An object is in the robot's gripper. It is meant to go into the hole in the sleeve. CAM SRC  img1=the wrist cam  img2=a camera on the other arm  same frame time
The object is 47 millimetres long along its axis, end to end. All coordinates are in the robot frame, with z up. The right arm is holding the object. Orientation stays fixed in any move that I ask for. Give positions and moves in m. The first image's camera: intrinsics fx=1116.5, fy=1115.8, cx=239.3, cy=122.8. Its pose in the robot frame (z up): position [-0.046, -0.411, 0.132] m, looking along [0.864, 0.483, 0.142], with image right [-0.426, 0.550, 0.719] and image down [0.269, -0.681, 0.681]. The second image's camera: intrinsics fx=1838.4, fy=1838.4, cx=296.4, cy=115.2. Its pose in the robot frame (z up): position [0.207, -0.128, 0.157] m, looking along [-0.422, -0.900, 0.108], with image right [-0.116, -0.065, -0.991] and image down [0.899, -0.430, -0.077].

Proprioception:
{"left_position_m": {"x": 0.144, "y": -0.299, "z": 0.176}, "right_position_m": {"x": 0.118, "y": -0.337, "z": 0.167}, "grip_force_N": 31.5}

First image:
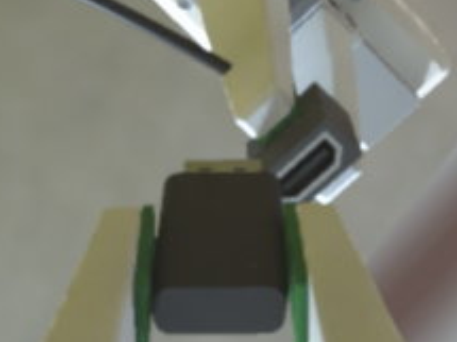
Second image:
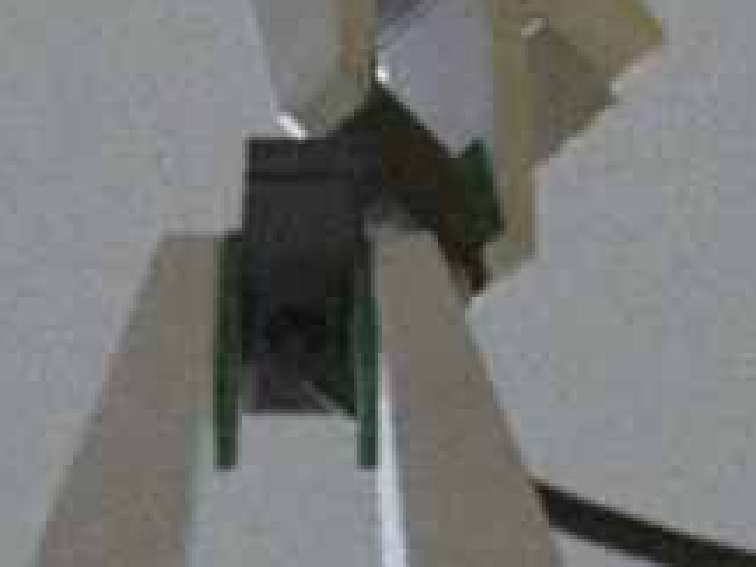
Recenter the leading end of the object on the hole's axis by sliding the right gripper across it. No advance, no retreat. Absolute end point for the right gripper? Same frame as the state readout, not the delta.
{"x": 0.113, "y": -0.329, "z": 0.181}
